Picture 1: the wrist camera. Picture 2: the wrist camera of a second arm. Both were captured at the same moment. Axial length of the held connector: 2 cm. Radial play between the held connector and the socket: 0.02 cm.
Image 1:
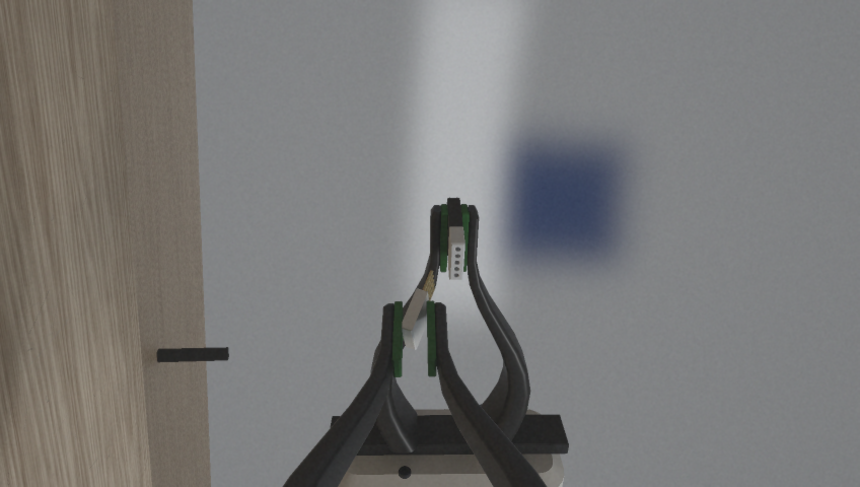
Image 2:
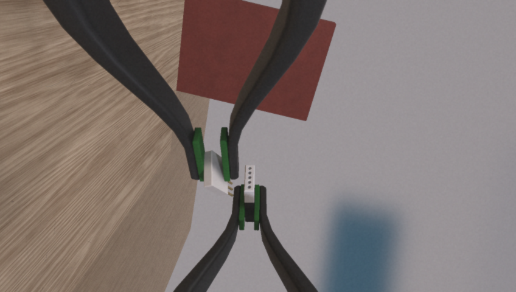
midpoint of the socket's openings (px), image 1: x=457, y=262
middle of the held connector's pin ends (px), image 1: x=432, y=279
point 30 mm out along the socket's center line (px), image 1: x=463, y=338
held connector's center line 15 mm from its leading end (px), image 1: x=415, y=322
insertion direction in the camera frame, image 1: [-0.01, -0.61, 0.79]
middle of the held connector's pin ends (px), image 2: x=231, y=183
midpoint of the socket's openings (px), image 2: x=249, y=177
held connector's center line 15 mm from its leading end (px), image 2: x=214, y=172
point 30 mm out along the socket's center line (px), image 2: x=248, y=125
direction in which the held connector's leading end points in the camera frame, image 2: [0.36, 0.37, 0.86]
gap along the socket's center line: 2 mm
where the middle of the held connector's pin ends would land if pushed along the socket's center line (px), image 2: x=231, y=186
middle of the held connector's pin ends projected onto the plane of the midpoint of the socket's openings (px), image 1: x=432, y=275
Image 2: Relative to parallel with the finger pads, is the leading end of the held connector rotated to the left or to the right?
right
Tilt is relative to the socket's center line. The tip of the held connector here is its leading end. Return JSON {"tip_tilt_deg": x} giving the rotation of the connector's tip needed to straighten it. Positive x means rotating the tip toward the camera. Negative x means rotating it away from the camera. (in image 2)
{"tip_tilt_deg": 19}
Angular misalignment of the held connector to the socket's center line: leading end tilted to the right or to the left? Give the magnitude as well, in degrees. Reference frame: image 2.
23° right
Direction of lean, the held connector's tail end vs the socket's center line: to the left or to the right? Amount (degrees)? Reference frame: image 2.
23° left
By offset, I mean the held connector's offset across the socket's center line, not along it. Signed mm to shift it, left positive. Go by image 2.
-8 mm
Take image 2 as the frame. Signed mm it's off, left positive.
8 mm
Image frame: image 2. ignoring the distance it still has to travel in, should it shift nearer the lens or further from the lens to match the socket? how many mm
further from the lens, 4 mm
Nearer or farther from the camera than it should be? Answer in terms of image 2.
nearer
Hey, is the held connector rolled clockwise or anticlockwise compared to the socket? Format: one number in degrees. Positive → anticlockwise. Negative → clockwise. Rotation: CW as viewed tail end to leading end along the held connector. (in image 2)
+1
